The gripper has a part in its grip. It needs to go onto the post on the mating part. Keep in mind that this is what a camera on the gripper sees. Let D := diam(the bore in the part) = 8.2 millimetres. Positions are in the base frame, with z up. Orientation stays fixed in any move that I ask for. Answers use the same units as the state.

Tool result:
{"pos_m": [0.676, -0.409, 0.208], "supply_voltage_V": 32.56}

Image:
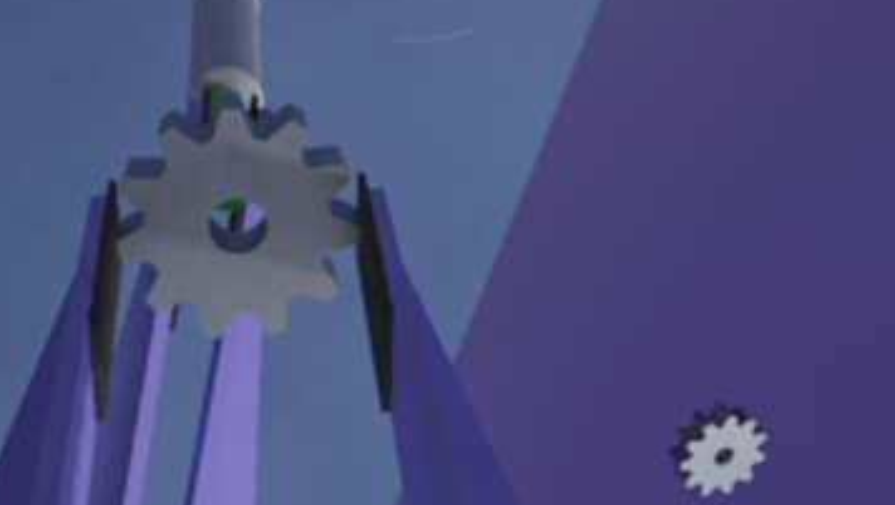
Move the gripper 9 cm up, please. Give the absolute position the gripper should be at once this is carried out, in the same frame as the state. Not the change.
[0.676, -0.409, 0.298]
